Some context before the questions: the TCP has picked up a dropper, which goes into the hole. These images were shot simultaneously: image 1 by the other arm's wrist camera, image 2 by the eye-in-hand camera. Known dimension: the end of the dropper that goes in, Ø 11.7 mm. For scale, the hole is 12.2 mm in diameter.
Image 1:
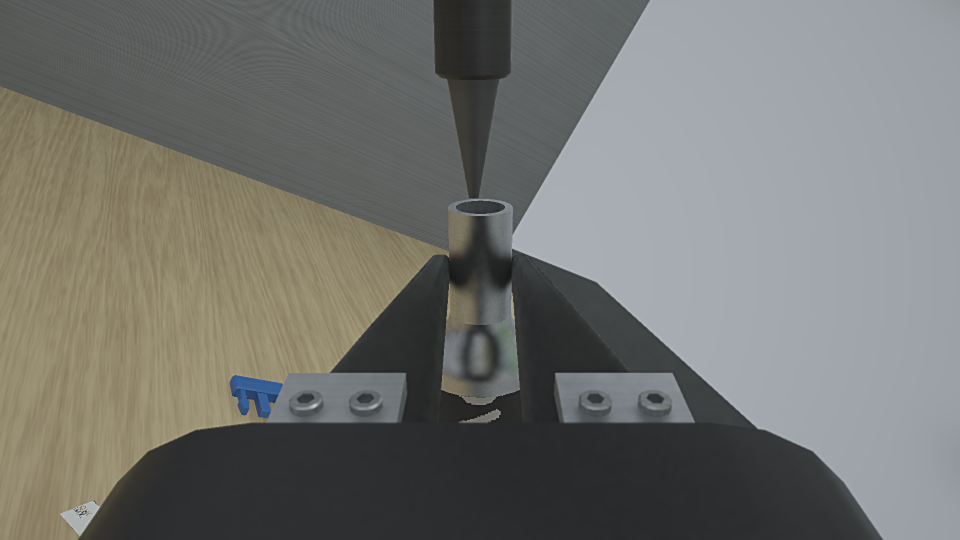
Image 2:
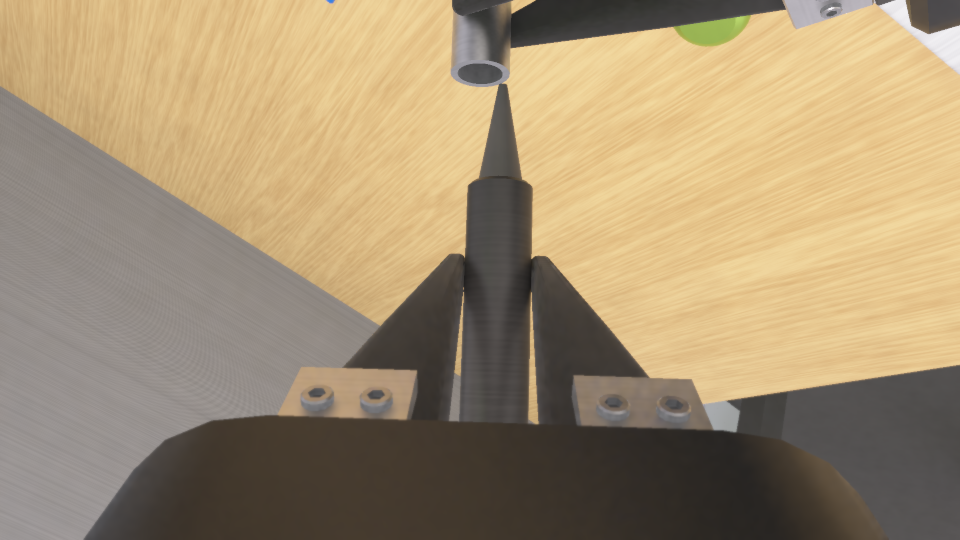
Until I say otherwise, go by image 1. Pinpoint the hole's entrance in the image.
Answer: (480, 207)

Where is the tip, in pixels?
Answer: (473, 197)

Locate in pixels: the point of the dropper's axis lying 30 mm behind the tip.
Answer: (473, 63)

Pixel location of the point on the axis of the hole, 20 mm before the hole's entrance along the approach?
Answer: (480, 124)

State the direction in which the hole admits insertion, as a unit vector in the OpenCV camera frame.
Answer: [0.00, 0.93, 0.36]

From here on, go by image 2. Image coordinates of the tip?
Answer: (502, 85)

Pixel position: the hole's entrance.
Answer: (480, 74)

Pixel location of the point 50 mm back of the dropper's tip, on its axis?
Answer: (497, 271)

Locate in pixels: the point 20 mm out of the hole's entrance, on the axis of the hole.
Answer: (477, 145)

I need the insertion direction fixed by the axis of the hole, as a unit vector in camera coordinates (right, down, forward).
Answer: [0.03, -0.99, 0.17]

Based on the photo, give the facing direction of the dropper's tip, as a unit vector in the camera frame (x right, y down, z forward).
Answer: [0.03, -0.99, 0.17]

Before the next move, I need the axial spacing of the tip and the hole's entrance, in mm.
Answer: 4.1 mm

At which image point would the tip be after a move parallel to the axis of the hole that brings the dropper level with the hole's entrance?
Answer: (503, 70)

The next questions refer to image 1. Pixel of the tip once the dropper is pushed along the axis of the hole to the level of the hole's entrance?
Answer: (473, 214)

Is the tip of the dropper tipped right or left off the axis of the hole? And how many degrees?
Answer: 0.0°

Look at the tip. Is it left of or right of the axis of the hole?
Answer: left

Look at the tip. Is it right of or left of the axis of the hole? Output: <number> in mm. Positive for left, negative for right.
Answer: +1.6

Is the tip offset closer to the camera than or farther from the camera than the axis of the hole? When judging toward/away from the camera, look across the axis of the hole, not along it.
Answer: closer

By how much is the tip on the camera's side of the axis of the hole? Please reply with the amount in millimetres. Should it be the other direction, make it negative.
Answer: +6.4

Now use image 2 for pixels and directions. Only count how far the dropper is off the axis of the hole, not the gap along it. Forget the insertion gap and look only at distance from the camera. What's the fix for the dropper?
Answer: Move it away from the camera.

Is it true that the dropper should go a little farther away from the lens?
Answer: Yes
